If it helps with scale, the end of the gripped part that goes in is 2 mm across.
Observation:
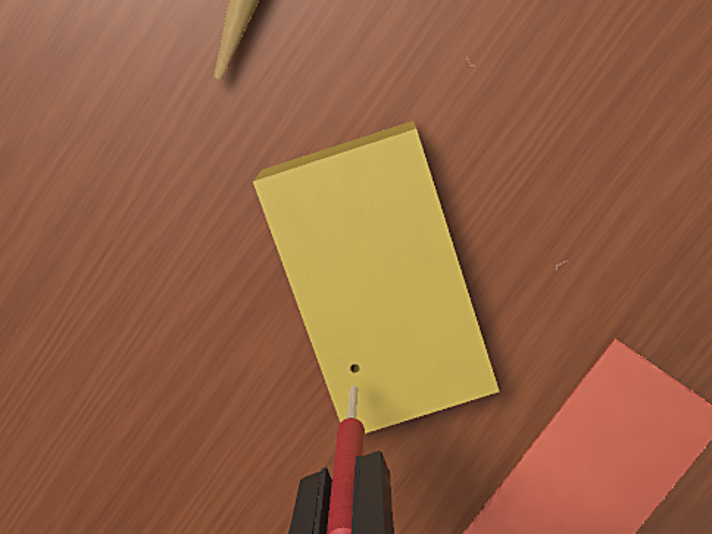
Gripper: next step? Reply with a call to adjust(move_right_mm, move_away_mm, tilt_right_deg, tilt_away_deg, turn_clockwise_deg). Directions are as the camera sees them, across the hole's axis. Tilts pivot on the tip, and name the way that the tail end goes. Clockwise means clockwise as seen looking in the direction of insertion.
adjust(-0.1, -0.2, 0, 0, 0)
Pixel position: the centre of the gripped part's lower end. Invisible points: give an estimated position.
[354, 385]
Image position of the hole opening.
[355, 368]
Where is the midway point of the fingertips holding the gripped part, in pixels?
[345, 472]
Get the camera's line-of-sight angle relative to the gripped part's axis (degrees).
20°
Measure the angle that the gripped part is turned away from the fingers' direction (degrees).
0°
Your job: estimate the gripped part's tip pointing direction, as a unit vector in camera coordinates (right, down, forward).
[-0.03, -0.24, 0.97]
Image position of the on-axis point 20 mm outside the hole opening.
[353, 397]
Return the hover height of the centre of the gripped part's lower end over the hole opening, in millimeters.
11.5 mm
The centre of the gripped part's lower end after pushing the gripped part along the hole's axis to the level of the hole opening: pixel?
[355, 369]
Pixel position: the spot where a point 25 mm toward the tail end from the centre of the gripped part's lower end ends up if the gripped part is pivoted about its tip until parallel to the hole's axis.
[351, 425]
